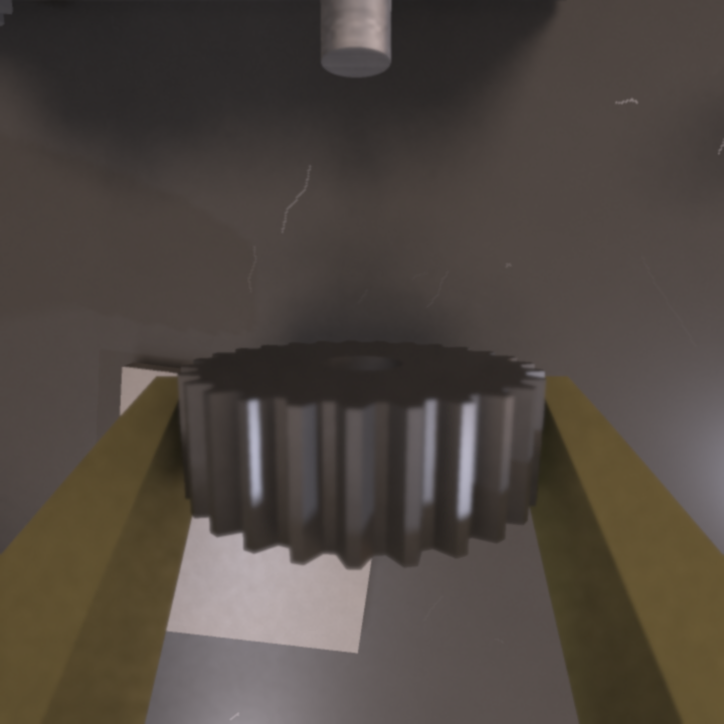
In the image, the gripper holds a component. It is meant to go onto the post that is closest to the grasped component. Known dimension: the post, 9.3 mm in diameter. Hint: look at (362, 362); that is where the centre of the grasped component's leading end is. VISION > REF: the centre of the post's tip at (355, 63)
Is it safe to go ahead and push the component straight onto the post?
Yes. It's lined up and straight, so push it straight on.
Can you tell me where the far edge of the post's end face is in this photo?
(356, 77)
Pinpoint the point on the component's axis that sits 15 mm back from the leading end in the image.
(361, 457)
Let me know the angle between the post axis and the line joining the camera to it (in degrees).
68.0°
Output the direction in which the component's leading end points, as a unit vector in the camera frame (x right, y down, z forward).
[0.01, -0.98, -0.17]
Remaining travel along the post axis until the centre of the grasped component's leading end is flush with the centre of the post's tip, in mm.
41.1 mm
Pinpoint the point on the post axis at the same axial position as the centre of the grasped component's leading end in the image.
(356, 362)
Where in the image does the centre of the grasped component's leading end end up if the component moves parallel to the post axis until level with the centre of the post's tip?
(362, 62)
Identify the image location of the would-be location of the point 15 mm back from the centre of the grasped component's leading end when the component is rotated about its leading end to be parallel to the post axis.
(362, 458)
